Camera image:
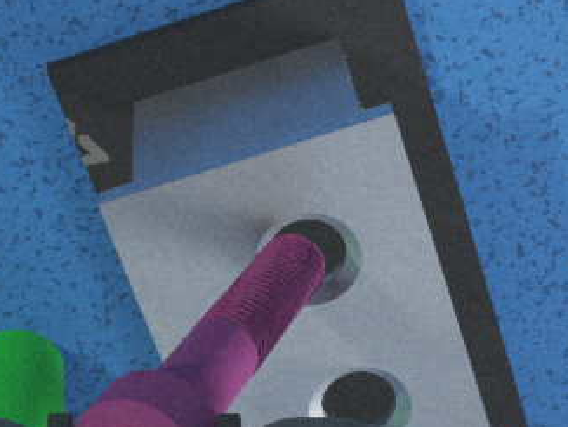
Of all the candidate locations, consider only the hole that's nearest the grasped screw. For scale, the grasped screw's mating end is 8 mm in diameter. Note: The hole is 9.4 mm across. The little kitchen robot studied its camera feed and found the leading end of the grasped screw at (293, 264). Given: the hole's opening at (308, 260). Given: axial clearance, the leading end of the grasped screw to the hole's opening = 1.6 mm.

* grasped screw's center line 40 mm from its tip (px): (174, 411)
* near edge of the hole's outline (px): (302, 226)
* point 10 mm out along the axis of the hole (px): (316, 304)
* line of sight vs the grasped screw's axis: 27°
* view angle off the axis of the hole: 30°
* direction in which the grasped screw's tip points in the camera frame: [0.37, -0.29, 0.88]
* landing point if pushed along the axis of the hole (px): (292, 257)
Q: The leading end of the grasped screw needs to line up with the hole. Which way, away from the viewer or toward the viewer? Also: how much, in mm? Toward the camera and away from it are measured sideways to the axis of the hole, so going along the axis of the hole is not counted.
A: away, 0.8 mm
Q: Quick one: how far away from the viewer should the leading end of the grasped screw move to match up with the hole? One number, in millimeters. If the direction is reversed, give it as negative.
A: 0.8
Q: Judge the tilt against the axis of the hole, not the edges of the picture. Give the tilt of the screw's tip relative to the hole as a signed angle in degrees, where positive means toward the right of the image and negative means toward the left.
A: +20°
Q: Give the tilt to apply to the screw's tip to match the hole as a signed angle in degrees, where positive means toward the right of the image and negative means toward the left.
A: -20°
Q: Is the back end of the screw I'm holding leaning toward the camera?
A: Yes.
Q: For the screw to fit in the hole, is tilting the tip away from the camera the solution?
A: No
